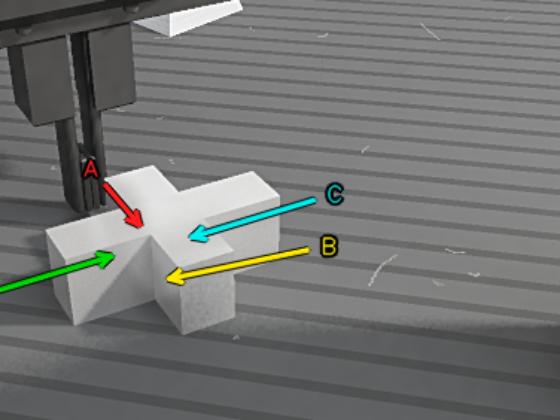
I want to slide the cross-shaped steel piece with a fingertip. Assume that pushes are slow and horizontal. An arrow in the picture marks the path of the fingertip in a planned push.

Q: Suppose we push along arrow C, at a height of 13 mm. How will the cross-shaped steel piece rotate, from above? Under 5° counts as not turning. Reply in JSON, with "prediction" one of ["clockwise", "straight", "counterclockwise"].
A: {"prediction": "straight"}
